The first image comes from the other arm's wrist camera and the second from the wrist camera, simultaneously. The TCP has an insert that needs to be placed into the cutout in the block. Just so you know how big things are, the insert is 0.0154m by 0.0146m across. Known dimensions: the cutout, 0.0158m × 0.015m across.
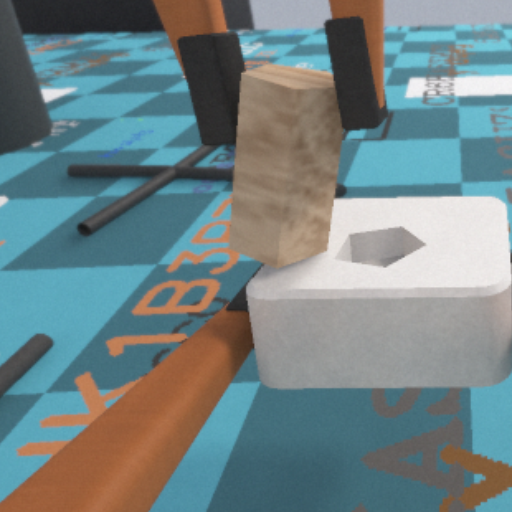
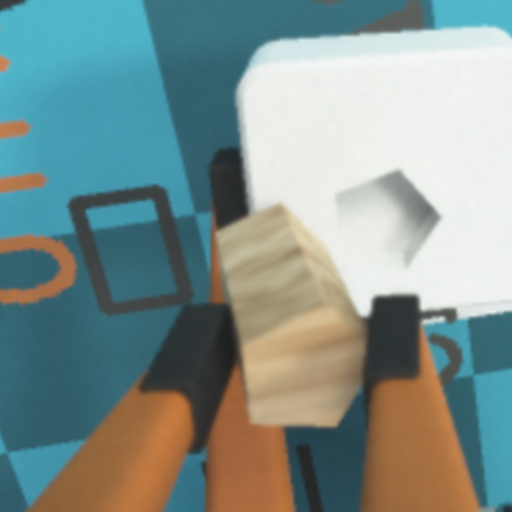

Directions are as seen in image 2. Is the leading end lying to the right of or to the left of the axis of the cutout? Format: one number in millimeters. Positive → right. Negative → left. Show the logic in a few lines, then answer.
Leading end at (267,254), cutout at (384,221)
Gap along the axis ≈ 2.2 mm
Pushed straight in, it lands at (269,248)
Its miss has a component of 114.0 px left
Scale that way ≈ 7.14 px/mm
Offset = 114.0 / 7.14 = 16.0 mm
Answer: -16.0

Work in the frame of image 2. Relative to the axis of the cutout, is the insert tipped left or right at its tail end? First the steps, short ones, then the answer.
Leading end at (267,254)
20 mm back along its center line: (293,328)
If it were straight, that would be at (253,329)
The difference has a component of 39.9 px right
At about 8.7 px/mm, that's 39.9 / 8.7 = 4.6 mm
Its tail end leans asin(4.6 / 20) = 13° that way, so its leading end points left
Answer: Right

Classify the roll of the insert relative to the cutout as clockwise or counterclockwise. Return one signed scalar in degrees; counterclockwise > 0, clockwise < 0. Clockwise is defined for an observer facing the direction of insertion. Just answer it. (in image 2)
0

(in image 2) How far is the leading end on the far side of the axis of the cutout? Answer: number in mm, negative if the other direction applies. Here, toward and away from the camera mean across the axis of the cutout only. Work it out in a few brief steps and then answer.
Image 2: leading end at (267,254), cutout at (384,221)
Image 1: leading end at (280,242), cutout at (379,245)
Let g be the gap along the axis, d the offset away from image 2's camera, and s the offset to the right in image 2
s ≈ -16.0 mm
In image 2 it looks 2.6 mm out along the axis: 0.4 g + 0.91 d + 0.15 s = 2.6
In image 1 it looks 2.6 mm out along the axis: 0.9 g - 0.4 d - 0.16 s = 2.6
Solving: g = 2.1 mm, d = 4.6 mm
Answer: 4.6
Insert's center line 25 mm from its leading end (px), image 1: (295,101)
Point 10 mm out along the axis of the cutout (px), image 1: (375,191)
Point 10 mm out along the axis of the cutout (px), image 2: (388,252)
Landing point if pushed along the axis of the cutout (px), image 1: (281,253)

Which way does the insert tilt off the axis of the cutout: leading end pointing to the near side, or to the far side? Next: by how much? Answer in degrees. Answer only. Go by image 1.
Far side, 6°

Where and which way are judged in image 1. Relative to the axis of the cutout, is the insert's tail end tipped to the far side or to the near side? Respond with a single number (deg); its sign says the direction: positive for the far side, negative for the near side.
-6

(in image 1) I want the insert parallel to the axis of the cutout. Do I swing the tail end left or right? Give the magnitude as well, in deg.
Left, 12°
